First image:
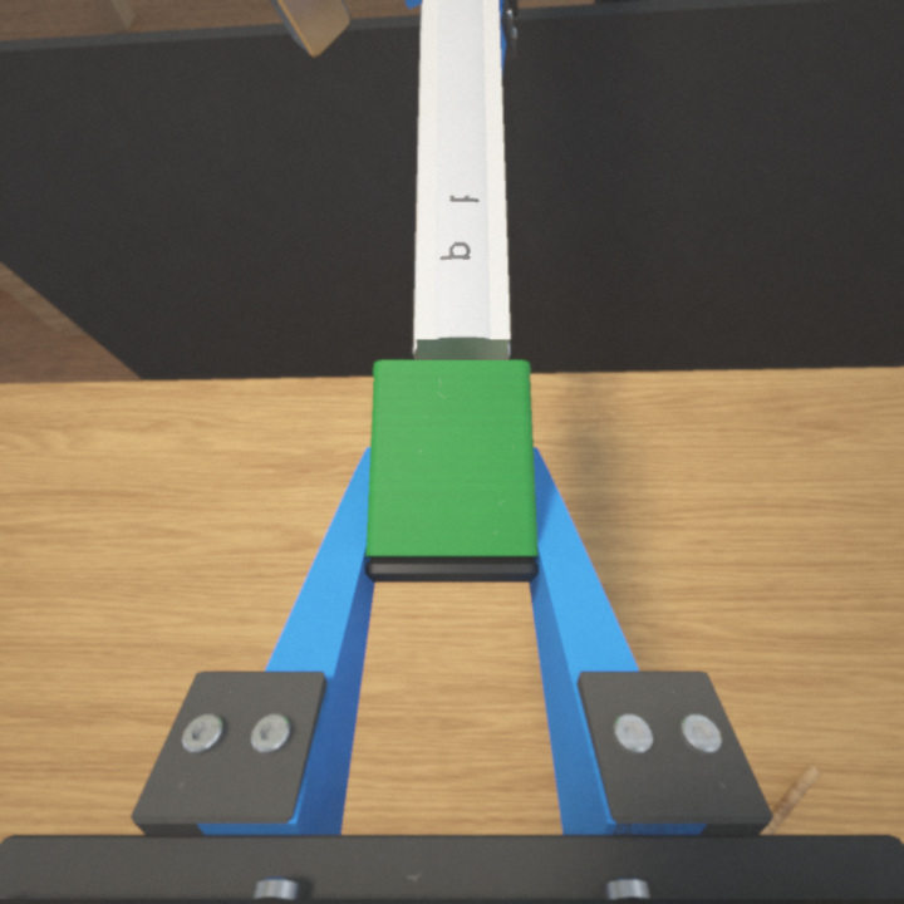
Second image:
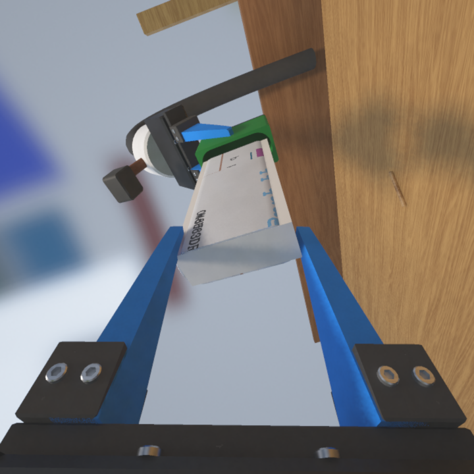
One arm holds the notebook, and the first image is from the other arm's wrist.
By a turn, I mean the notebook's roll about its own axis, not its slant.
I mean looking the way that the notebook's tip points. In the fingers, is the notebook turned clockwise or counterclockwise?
counterclockwise

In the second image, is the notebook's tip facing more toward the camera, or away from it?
away

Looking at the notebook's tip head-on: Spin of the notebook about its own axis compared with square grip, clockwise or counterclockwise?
clockwise

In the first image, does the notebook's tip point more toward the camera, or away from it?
toward

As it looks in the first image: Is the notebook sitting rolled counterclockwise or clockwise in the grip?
clockwise
